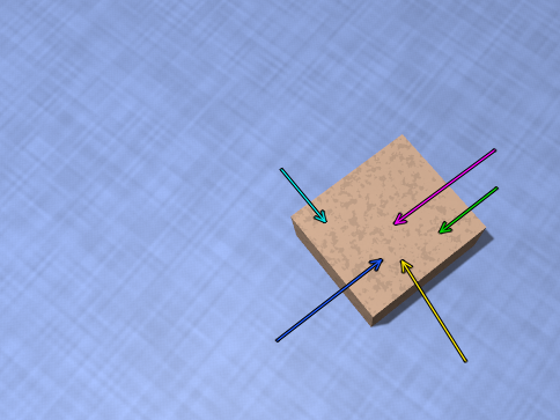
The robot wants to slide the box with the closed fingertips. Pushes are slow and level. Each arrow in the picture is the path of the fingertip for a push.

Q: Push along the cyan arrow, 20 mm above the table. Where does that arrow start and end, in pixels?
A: From (281, 169) to (324, 221)

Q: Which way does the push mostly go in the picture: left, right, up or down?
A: down

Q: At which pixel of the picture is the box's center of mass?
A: (386, 231)

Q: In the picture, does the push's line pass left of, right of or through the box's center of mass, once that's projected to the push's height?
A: Left of it

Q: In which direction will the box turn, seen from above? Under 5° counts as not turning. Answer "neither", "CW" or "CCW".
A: CCW
